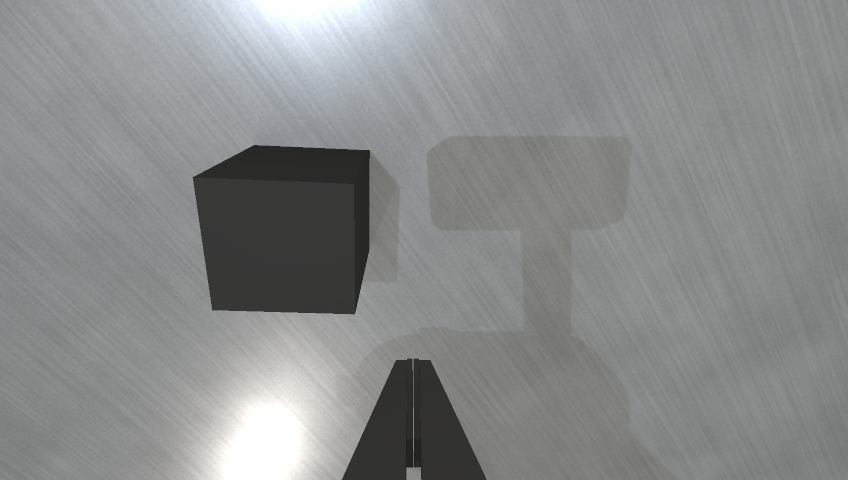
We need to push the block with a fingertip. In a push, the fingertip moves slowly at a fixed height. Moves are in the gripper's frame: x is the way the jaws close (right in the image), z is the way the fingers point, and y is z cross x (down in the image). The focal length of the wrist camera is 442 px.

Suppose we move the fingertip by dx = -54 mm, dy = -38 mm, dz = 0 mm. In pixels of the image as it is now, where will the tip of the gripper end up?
(191, 247)

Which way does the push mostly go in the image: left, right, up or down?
left

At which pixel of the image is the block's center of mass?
(299, 221)

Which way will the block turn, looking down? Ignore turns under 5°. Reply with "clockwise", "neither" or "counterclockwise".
clockwise

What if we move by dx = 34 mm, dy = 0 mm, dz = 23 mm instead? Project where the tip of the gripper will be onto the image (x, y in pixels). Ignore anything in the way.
(516, 324)

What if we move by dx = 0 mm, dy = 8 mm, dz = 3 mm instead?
(413, 385)
